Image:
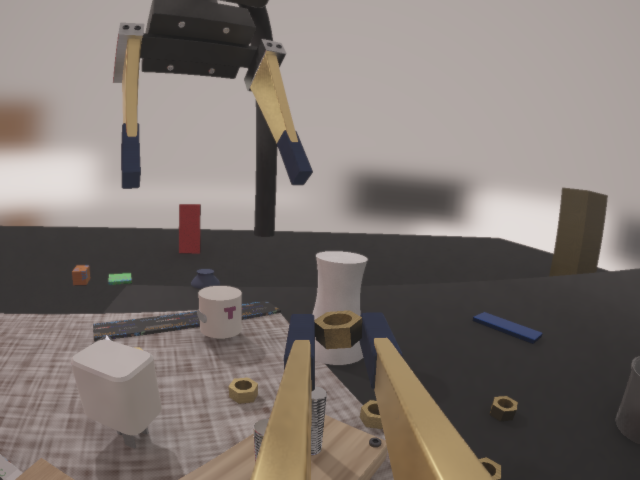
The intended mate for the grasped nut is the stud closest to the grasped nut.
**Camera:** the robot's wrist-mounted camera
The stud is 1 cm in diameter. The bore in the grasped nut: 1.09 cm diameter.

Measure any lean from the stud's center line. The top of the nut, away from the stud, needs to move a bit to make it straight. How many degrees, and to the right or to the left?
10° to the right

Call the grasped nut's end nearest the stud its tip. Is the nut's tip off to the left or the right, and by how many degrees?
The right, 10°

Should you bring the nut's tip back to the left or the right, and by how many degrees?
The left, 10°

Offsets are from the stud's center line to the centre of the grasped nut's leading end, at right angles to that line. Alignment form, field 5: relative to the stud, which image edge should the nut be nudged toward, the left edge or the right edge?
Left edge

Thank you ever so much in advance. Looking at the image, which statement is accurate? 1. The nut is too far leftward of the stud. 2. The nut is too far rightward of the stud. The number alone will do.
2

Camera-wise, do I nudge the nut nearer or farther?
nearer

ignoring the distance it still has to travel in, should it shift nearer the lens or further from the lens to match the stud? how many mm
nearer the lens, 1.2 mm
